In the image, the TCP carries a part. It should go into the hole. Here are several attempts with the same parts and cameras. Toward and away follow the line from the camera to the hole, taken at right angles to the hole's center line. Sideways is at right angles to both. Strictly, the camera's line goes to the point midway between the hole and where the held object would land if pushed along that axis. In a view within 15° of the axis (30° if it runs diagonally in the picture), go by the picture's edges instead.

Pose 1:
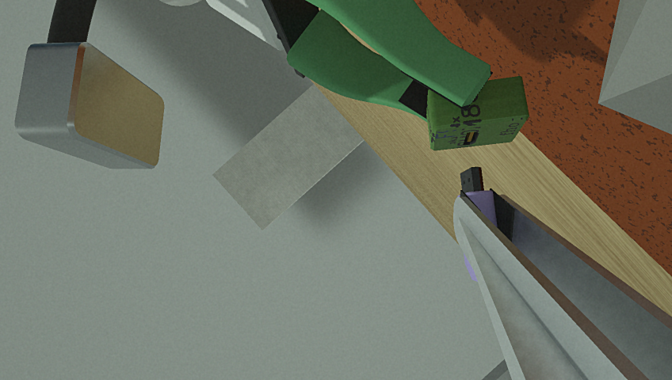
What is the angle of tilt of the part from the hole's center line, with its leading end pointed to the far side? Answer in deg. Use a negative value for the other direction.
-8
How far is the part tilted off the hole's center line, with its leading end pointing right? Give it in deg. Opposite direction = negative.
+1
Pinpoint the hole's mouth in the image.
x=471, y=138
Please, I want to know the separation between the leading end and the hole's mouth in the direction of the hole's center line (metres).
0.0124 m

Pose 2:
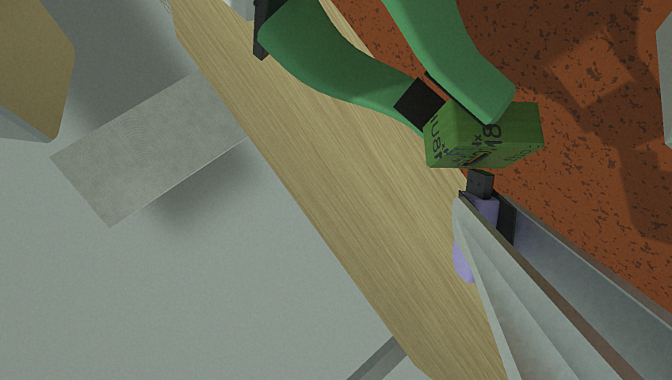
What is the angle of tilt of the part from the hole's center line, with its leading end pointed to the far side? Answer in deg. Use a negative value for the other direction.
-23
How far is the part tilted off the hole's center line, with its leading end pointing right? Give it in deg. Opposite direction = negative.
+14
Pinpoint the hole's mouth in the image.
x=475, y=159
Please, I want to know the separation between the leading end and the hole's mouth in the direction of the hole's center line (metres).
0.0035 m

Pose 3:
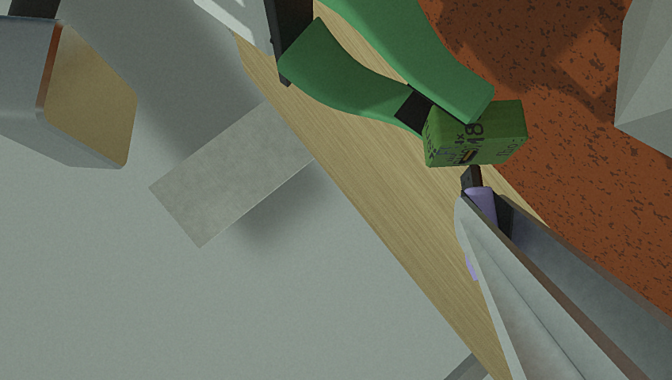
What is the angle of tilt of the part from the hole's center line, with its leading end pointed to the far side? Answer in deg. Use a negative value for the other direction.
0
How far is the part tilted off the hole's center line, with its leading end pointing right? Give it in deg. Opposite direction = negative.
0
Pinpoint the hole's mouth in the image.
x=468, y=157
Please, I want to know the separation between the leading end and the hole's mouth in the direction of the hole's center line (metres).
0.0054 m

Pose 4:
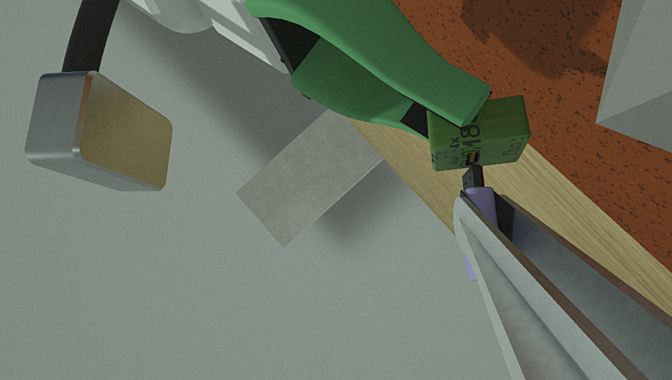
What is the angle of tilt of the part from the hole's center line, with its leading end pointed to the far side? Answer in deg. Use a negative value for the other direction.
0
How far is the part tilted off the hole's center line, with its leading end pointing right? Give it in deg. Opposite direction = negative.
+2
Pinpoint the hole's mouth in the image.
x=472, y=159
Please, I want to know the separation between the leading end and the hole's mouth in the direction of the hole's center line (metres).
0.0028 m

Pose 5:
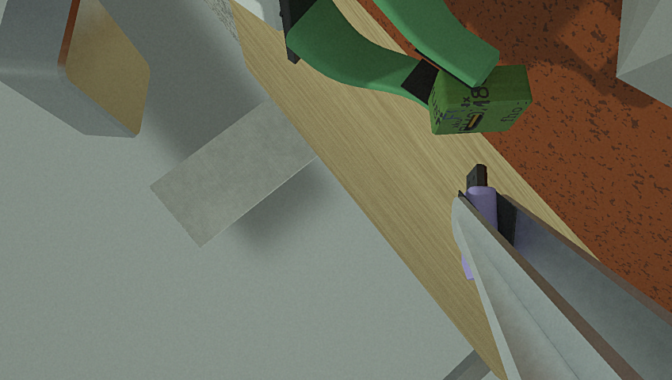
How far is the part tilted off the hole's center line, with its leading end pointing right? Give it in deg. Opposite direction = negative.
+6
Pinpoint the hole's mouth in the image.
x=473, y=122
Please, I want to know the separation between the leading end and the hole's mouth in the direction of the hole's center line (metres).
0.0202 m

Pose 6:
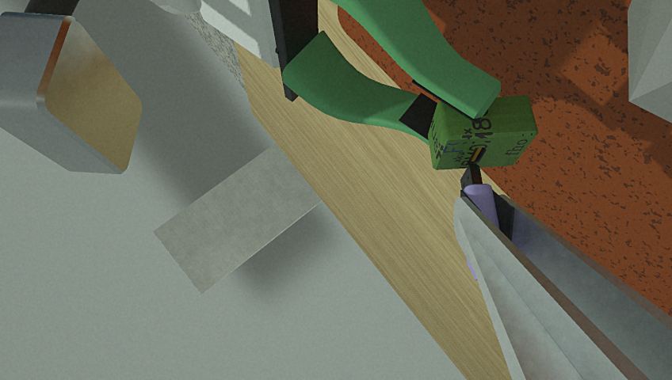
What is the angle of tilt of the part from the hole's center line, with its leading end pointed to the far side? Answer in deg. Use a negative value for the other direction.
+1
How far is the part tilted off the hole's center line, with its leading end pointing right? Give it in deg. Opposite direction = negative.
+1
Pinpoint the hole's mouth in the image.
x=476, y=156
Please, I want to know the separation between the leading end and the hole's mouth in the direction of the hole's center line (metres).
0.0029 m

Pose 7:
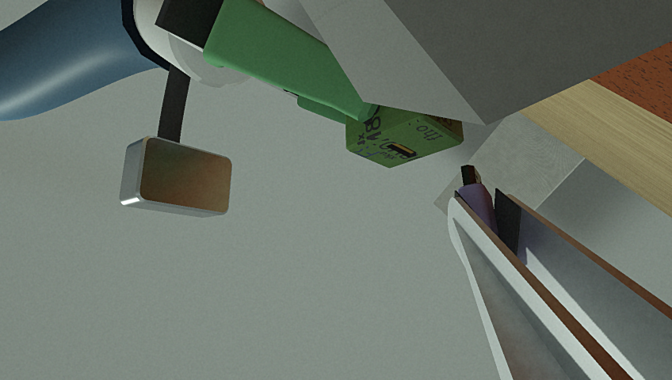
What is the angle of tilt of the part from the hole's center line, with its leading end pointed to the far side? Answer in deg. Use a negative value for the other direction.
+7
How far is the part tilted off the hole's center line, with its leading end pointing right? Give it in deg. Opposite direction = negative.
-1
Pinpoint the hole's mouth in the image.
x=403, y=150
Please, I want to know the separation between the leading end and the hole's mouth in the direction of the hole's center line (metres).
0.0013 m

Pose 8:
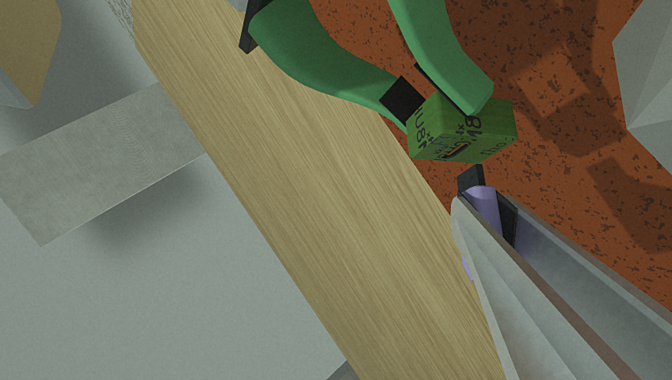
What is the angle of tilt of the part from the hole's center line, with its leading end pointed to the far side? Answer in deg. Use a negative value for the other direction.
+1
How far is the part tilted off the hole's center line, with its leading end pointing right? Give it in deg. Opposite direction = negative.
0
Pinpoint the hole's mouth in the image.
x=455, y=151
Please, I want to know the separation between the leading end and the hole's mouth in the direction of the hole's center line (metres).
0.0068 m
